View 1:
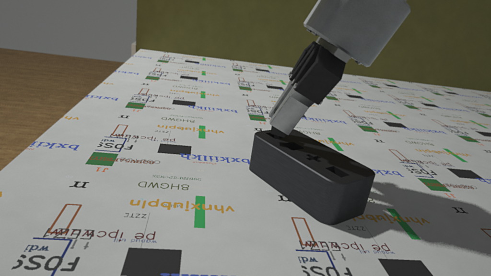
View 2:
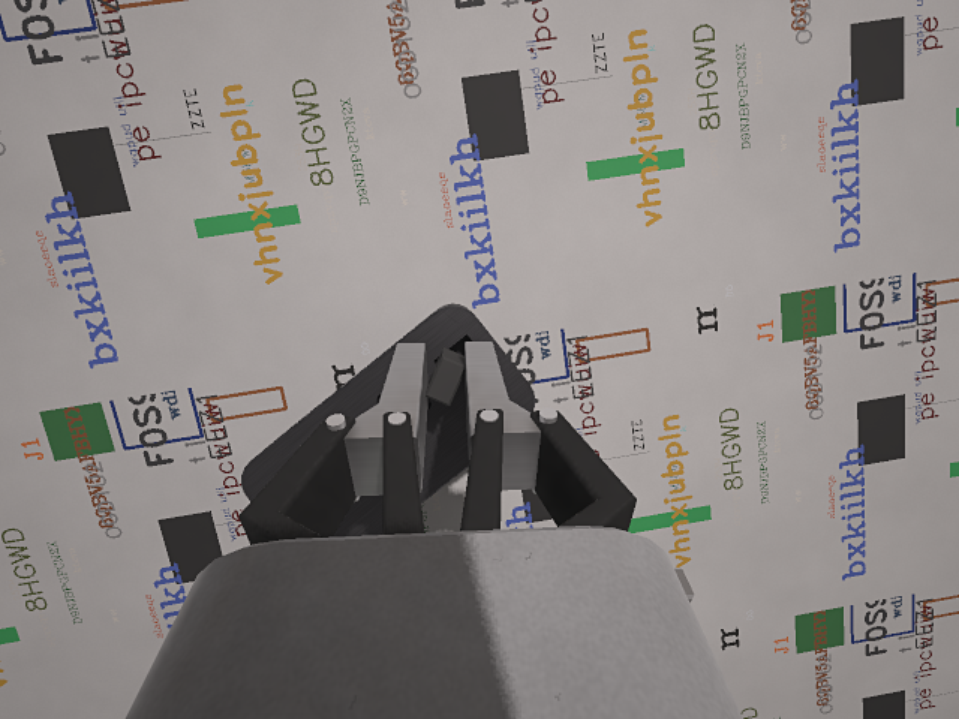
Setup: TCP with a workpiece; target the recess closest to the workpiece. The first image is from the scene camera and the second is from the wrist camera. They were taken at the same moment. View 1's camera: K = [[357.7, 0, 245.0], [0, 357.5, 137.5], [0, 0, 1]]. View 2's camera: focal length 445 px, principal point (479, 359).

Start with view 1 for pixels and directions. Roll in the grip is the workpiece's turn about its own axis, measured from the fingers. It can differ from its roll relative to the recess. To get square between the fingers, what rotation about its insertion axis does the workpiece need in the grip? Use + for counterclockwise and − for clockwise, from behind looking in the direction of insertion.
25°

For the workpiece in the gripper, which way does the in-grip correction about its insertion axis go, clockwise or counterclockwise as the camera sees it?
counterclockwise

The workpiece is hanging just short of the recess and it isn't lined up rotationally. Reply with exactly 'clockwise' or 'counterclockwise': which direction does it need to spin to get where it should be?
clockwise

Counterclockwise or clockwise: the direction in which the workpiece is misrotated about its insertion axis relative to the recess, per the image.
counterclockwise

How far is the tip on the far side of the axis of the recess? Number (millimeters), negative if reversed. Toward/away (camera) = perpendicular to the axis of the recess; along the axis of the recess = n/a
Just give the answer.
-4.3

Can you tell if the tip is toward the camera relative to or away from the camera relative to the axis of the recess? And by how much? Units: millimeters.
toward, 4.3 mm

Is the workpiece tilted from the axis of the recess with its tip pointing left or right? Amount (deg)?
0 deg

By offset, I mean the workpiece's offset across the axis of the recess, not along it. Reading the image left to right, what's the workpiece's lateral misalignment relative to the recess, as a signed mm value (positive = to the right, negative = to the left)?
+4.0 mm

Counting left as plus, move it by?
4.0 mm
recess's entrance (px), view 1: (274, 135)
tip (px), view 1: (278, 134)
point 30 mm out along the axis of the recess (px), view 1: (279, 106)
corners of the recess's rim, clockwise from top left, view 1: (265, 133), (273, 131), (283, 137), (275, 139)
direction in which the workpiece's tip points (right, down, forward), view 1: [-0.14, 0.92, 0.36]
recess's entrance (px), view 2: (459, 358)
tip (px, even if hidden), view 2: (446, 369)
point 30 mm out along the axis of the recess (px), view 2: (460, 372)
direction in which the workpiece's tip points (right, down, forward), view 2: [-0.06, -0.15, 0.99]
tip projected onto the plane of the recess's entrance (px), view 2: (446, 367)
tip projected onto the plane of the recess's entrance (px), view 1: (278, 137)

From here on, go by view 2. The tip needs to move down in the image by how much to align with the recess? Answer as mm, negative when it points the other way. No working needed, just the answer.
-3.6

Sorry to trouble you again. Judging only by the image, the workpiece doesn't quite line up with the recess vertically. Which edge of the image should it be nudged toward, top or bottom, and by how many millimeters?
Top, 3.6 mm
